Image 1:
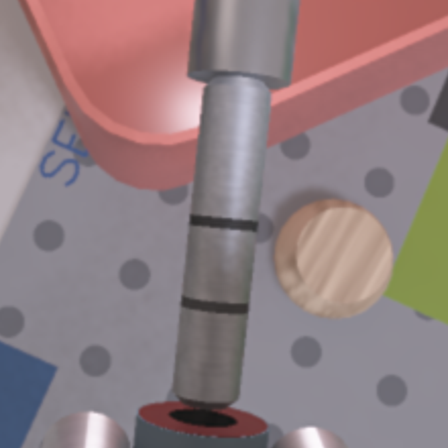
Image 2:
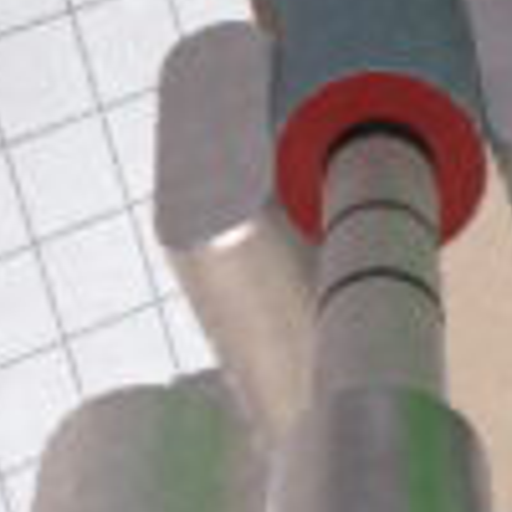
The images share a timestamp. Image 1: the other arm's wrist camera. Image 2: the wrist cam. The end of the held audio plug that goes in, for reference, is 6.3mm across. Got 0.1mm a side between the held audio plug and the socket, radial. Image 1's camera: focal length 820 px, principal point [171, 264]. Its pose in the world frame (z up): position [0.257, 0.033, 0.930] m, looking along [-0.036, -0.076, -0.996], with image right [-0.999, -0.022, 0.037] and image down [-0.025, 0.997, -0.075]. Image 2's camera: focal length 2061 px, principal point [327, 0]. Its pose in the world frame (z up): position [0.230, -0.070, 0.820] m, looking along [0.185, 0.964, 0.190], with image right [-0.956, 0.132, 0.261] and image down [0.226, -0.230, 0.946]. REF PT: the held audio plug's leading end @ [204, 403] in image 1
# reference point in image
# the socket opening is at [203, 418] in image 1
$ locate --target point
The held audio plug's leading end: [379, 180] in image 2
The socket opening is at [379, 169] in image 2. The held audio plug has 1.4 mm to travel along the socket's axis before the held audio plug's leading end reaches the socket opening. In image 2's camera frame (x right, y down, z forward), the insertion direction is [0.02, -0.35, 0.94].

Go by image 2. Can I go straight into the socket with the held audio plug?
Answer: Yes. It's lined up and straight, so guide it straight in.

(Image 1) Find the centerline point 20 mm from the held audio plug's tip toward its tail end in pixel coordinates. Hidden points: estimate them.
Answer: [227, 190]

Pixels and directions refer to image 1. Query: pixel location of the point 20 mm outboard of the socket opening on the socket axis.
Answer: [225, 205]

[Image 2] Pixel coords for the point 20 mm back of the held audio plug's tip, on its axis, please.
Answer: [380, 361]

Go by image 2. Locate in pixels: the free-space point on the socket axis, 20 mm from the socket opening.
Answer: [381, 346]

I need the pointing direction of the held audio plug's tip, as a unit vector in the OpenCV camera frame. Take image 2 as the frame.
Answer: [0.02, -0.35, 0.94]

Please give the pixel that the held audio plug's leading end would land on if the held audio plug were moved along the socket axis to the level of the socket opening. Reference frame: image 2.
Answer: [379, 170]

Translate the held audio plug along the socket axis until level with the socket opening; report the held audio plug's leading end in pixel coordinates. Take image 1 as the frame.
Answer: [202, 418]

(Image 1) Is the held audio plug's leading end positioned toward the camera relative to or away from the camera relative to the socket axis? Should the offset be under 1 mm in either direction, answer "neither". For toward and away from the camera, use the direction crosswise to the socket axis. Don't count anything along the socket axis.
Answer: neither

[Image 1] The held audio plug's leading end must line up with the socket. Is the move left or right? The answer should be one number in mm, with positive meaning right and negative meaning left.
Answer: 0.0
